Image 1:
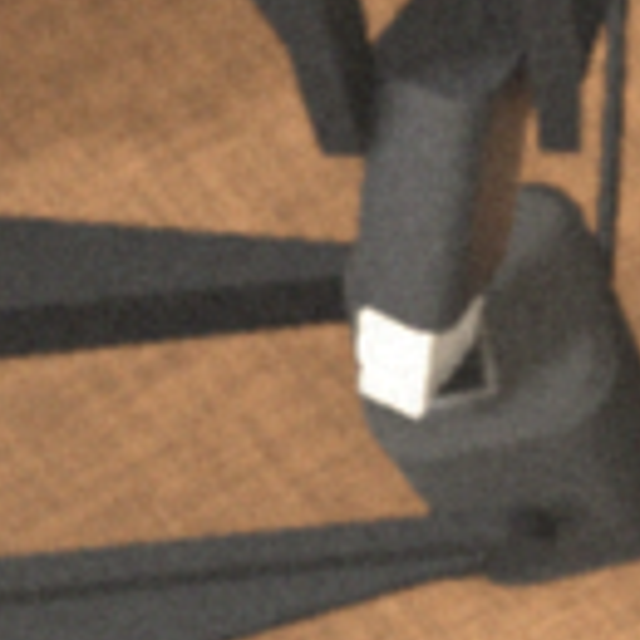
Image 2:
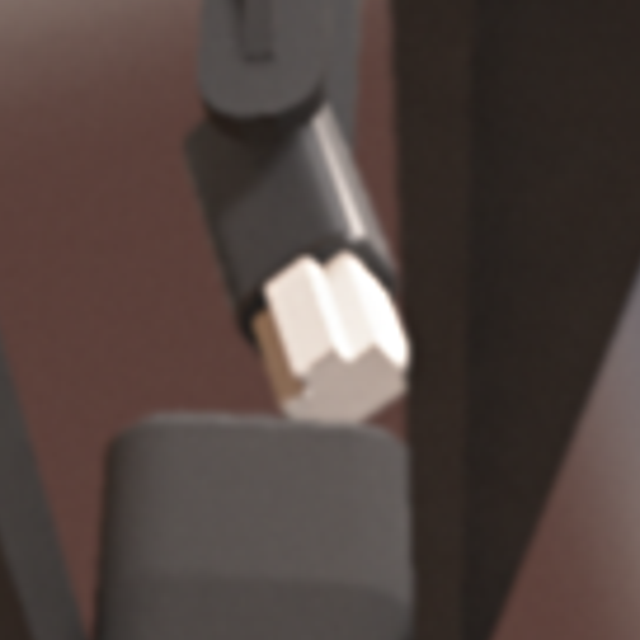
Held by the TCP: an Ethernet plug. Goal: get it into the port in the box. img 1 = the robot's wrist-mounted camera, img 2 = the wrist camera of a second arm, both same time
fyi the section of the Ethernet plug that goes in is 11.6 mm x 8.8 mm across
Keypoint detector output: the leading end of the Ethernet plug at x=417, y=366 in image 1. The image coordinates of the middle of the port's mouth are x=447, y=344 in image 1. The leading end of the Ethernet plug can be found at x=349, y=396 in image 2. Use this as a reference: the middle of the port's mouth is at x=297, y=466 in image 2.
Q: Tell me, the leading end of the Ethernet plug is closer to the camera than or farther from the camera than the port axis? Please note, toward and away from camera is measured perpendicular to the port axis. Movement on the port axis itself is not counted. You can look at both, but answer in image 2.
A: Closer
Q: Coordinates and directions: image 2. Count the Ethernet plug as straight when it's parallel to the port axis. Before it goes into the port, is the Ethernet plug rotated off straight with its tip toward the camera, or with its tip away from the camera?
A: It's rotated with its tip toward the camera.
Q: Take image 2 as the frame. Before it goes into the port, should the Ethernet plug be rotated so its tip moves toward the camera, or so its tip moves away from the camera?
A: It should be rotated so its tip moves away from the camera.
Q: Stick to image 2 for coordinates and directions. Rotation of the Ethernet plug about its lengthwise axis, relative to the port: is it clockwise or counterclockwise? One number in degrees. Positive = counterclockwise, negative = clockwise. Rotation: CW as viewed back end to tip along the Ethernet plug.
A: -36
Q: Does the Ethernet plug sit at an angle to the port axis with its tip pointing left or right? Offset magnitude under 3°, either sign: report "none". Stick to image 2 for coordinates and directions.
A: Right
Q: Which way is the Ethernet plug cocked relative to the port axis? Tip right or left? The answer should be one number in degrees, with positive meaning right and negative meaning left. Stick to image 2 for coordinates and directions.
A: 13
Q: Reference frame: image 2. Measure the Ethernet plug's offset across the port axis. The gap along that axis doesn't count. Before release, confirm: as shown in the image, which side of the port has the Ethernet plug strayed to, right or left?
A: Right
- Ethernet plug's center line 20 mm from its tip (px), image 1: x=434, y=237
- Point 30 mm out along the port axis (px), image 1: x=372, y=221
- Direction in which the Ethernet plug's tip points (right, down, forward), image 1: [-0.15, 0.65, 0.74]
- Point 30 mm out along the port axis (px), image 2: x=306, y=206
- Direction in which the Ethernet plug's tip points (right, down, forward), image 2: [0.24, 0.74, -0.62]
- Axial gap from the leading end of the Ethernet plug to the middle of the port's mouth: 6.6 mm
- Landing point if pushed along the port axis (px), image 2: x=348, y=456
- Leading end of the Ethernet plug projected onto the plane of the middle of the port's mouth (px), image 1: x=433, y=389
